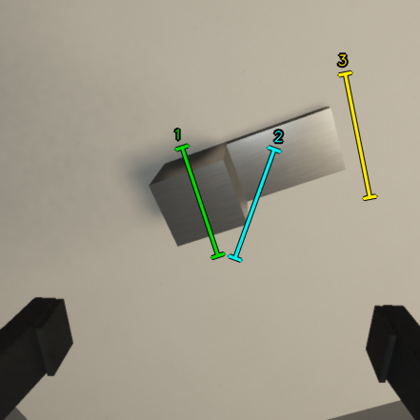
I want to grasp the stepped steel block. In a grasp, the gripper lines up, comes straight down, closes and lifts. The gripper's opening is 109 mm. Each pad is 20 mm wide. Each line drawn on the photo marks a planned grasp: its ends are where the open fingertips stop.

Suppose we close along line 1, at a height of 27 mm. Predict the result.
It swings in the fingers, since they grip too far from its center of mass.
